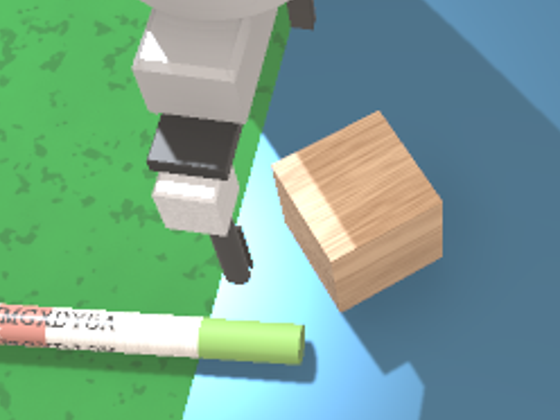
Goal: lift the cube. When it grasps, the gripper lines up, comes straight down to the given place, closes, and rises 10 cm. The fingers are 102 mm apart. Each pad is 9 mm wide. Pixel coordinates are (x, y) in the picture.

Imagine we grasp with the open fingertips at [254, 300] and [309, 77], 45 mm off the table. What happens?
It slips out as the fingers close.
